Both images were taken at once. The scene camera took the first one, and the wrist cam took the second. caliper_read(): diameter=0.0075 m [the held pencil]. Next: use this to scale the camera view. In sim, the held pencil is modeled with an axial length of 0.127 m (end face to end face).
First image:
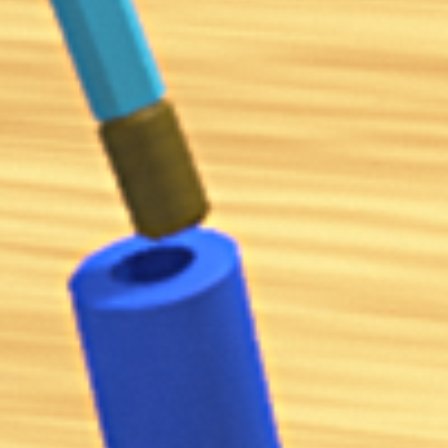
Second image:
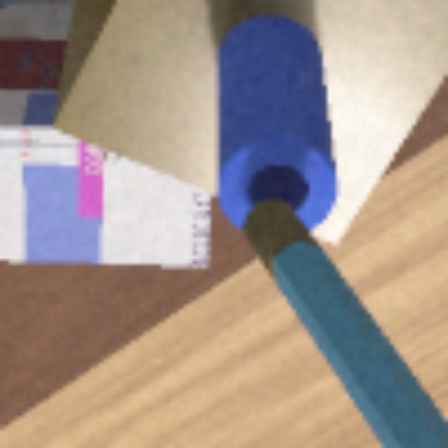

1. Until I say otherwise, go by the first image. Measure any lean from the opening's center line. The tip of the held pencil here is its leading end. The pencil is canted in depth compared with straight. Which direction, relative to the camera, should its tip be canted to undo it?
Away from the camera
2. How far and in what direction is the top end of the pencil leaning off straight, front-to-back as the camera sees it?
16° away from the camera
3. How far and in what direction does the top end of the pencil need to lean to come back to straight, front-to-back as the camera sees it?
16° toward the camera
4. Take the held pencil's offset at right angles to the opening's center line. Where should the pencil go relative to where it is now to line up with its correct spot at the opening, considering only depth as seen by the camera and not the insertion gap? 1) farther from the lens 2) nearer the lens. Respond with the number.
1
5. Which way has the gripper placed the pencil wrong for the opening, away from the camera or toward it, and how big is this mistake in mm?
Toward the camera, 1 mm.
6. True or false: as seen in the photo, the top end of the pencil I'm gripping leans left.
True
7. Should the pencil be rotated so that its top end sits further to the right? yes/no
yes
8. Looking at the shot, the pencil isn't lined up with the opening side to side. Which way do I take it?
Left
